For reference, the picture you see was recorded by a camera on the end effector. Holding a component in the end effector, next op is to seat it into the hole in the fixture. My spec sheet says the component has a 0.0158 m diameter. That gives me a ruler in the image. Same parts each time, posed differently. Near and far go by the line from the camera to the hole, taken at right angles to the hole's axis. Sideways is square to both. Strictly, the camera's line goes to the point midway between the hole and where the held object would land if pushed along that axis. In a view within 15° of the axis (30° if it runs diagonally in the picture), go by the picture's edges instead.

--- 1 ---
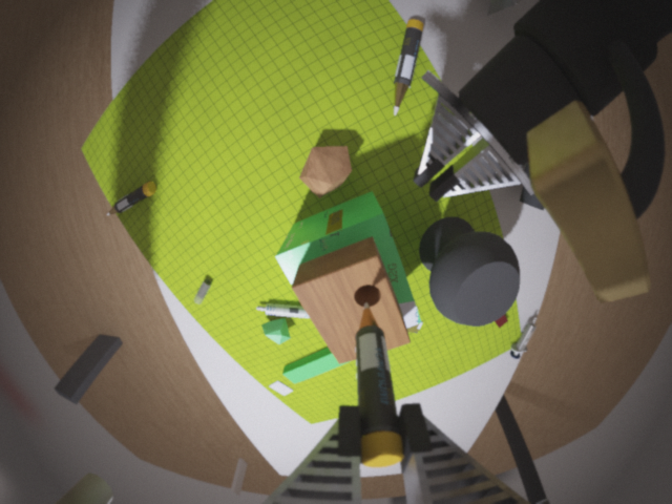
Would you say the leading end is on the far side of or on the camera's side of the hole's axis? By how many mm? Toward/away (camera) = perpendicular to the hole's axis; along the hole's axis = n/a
camera's side, 1 mm

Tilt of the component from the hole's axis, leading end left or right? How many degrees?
0°

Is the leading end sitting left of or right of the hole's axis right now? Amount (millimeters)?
left, 1 mm

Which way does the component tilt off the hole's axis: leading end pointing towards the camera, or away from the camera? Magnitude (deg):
0°

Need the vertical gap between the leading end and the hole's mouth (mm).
10 mm

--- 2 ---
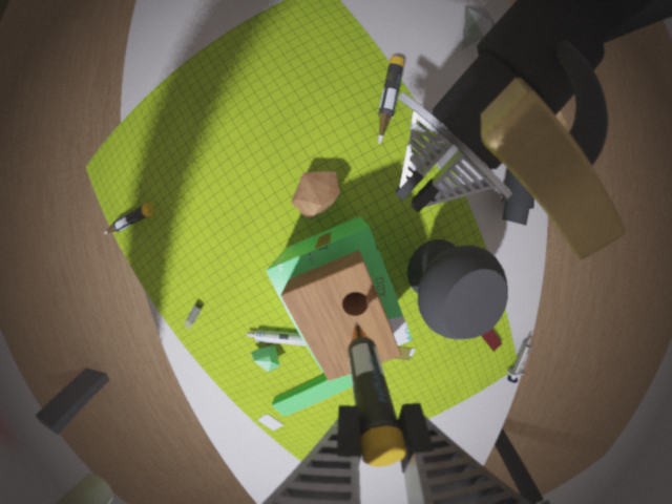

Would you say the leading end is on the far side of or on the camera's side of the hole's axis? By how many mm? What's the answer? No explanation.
far side, 9 mm

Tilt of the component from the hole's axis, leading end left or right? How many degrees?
left, 2°

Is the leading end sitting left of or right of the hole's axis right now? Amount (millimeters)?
left, 1 mm

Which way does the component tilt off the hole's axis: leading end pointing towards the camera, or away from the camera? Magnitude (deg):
towards, 1°

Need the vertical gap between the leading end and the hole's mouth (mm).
9 mm

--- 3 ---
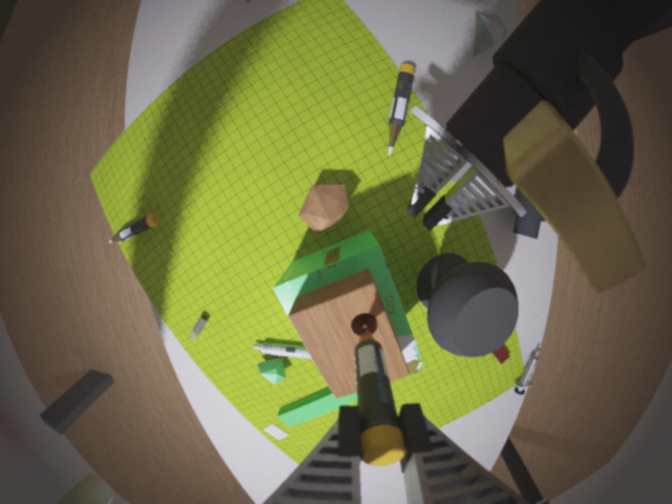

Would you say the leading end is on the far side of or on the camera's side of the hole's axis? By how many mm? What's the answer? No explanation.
0 mm

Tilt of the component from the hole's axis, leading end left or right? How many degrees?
0°

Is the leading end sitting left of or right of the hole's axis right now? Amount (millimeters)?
0 mm

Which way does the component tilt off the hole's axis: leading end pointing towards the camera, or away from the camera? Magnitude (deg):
0°

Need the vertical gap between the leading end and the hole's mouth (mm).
0 mm

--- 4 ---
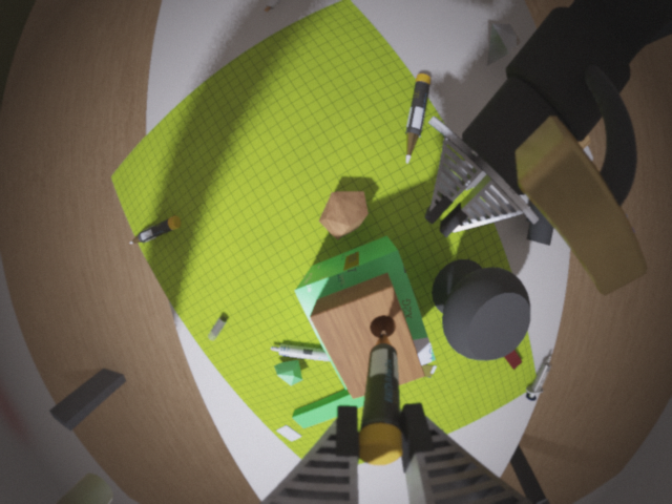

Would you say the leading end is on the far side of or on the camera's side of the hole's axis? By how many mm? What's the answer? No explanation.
0 mm

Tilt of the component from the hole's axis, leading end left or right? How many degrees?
right, 4°

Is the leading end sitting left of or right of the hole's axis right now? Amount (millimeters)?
0 mm

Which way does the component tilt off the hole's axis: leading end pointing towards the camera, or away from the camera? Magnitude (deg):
away, 3°

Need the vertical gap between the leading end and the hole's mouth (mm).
6 mm

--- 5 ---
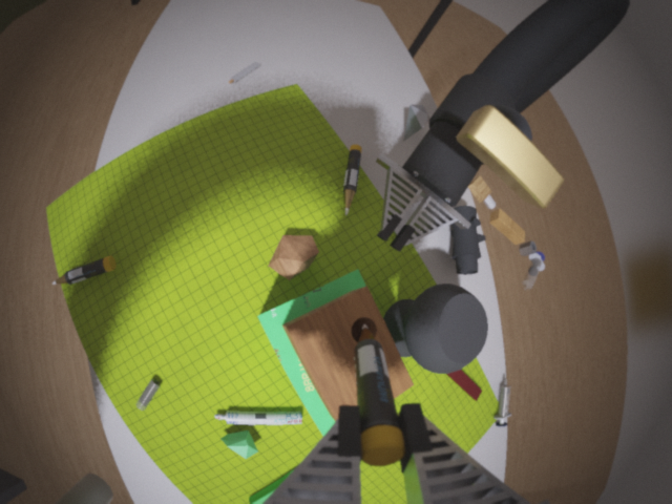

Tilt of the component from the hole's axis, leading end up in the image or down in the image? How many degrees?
up, 29°

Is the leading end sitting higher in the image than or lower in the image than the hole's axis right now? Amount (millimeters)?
higher, 4 mm

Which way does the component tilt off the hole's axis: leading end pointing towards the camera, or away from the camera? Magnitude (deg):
away, 15°

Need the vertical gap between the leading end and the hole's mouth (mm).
1 mm

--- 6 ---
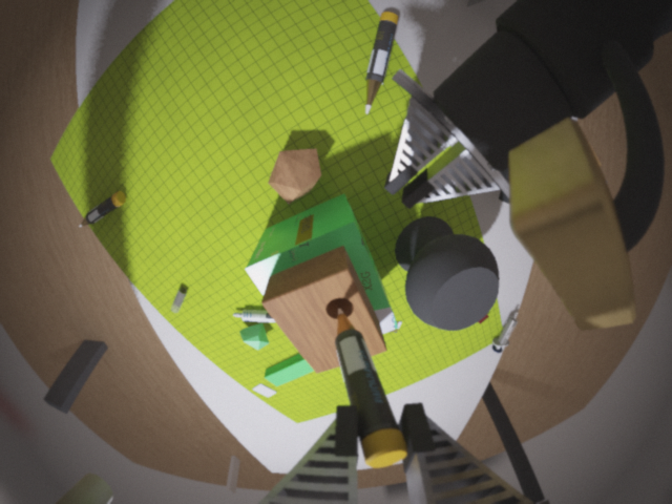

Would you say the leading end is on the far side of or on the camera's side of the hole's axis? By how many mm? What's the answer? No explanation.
camera's side, 2 mm

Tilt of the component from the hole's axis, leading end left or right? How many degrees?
left, 7°

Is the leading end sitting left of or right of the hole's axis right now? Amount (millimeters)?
0 mm

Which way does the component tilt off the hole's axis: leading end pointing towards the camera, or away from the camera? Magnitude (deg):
away, 4°

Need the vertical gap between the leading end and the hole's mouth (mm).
4 mm

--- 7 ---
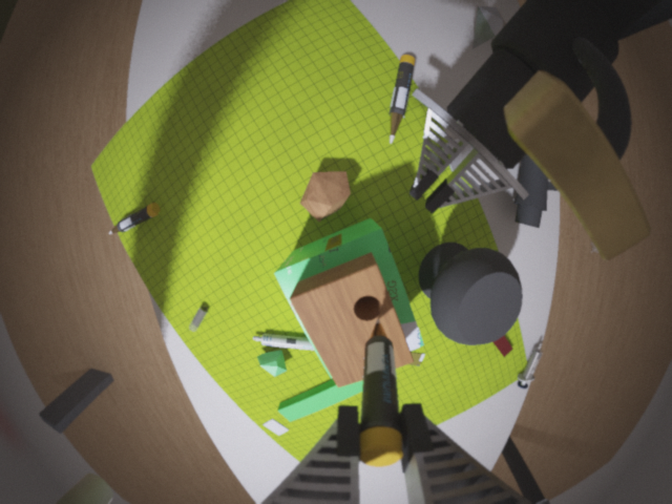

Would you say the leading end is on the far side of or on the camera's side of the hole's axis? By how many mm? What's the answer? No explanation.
far side, 9 mm

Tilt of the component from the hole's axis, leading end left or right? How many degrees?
right, 6°

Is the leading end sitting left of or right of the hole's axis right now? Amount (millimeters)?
right, 5 mm

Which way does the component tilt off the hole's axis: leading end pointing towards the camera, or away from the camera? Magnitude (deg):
towards, 1°

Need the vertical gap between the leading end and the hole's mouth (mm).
1 mm

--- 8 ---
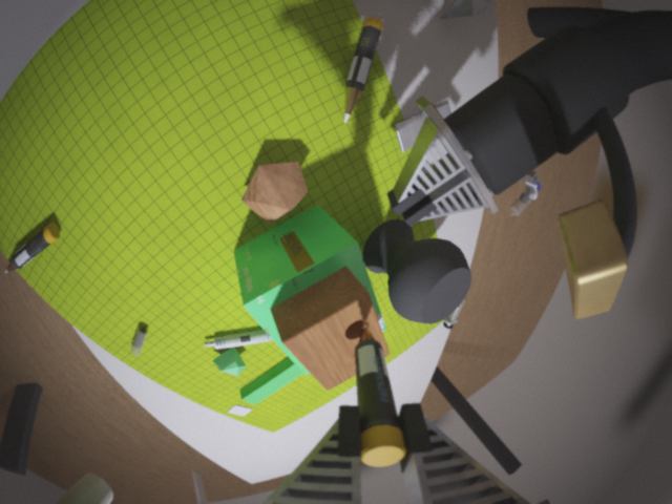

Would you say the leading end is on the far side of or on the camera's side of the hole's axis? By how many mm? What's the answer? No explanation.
camera's side, 1 mm

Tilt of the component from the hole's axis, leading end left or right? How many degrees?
right, 13°

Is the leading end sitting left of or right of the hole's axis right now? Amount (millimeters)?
right, 6 mm

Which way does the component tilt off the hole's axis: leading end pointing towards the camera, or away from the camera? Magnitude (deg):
away, 28°

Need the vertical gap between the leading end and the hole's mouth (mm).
1 mm
